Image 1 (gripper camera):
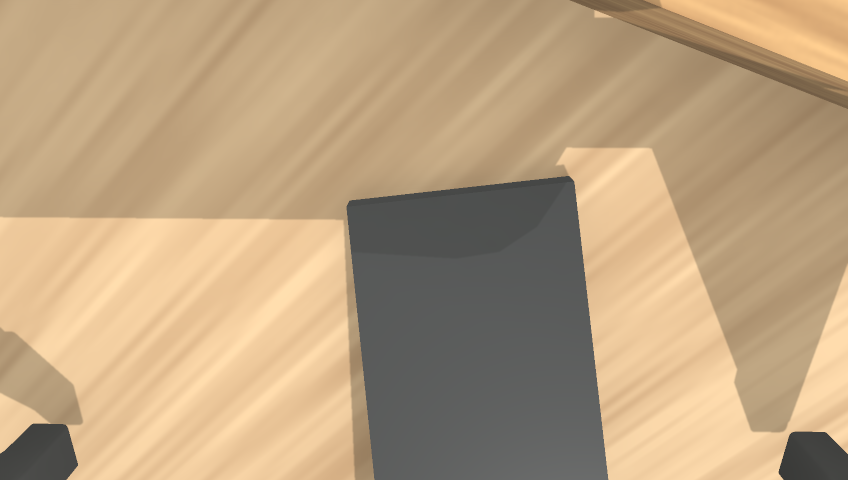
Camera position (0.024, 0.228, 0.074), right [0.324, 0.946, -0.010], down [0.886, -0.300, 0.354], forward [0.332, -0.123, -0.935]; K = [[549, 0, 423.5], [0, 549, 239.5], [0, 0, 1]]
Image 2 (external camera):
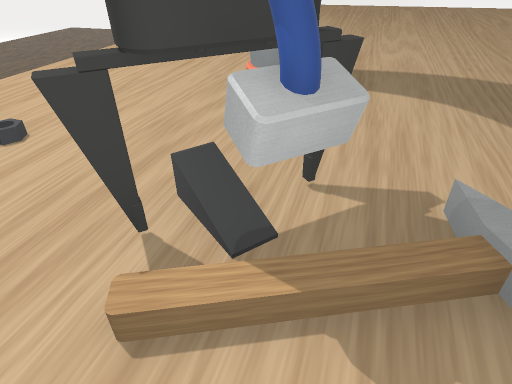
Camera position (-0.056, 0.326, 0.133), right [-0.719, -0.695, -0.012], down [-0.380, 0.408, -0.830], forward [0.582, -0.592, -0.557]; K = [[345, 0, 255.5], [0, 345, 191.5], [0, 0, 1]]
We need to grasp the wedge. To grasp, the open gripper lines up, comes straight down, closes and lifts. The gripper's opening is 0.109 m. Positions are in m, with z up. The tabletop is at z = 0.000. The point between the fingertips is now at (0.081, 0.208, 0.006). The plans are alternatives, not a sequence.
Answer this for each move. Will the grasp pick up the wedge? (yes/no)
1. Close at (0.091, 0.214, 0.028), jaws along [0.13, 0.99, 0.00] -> no
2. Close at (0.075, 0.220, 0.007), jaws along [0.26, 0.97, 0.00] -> yes
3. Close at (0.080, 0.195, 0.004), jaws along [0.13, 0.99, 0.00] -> yes
